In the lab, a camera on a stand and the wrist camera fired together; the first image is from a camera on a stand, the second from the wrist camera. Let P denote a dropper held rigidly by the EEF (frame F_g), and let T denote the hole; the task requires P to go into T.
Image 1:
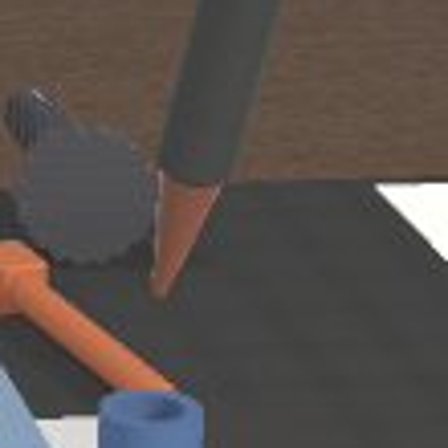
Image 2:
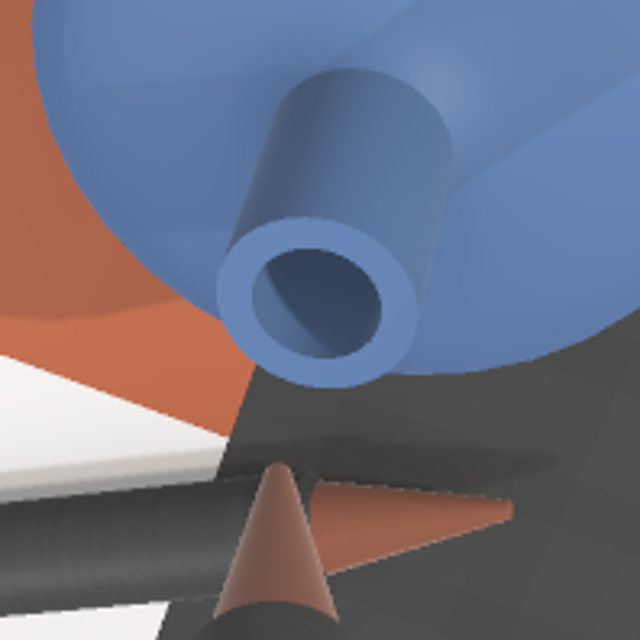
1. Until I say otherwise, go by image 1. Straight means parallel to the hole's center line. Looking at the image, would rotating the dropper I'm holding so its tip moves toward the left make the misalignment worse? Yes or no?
Yes
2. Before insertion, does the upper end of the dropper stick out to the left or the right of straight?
right
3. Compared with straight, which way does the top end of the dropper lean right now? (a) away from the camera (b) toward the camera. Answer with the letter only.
b
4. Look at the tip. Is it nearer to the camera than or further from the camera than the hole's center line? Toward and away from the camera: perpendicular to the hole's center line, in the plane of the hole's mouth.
Nearer
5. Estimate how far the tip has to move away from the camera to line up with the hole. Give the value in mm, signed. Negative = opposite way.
0.6
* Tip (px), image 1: (158, 293)
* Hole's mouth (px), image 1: (151, 408)
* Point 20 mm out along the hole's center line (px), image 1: (161, 257)
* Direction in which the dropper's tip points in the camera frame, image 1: [-0.18, 0.87, 0.46]
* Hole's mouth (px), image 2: (316, 304)
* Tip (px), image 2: (278, 474)
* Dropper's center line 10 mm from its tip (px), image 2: (276, 585)
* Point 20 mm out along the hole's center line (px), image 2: (254, 520)
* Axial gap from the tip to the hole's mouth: 15.5 mm
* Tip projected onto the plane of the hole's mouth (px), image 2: (323, 310)
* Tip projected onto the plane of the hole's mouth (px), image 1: (150, 410)
